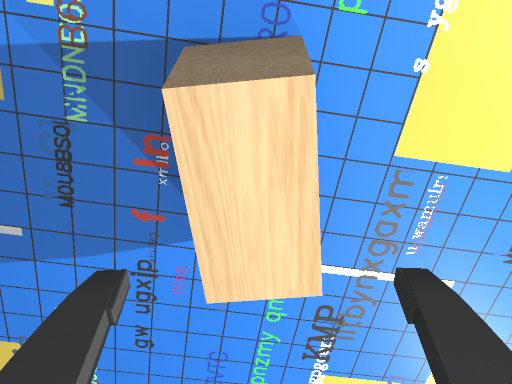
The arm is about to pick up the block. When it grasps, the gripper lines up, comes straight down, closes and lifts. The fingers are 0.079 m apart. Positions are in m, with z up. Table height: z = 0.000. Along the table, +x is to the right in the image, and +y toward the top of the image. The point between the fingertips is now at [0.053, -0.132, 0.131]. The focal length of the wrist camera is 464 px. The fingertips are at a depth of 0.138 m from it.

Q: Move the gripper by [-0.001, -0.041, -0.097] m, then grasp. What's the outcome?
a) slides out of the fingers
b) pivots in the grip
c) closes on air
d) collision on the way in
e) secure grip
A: e

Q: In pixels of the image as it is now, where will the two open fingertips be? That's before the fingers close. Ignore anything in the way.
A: [182, 210] and [333, 209]

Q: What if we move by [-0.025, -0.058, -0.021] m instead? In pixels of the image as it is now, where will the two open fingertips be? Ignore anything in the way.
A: [100, 349] and [297, 348]

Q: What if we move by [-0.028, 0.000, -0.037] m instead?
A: [76, 207] and [291, 205]
